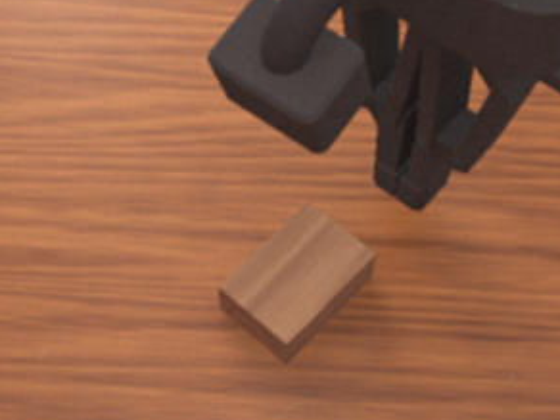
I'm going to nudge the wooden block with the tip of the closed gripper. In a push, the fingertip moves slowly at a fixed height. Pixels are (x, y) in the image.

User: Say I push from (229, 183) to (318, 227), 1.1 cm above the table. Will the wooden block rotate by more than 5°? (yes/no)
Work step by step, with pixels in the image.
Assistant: In the image, it goes mostly right.
The center of mass is at (297, 281).
The push's line passes above the center of mass.
Pushing right, above the center of mass, turns it clockwise.
Answer: yes
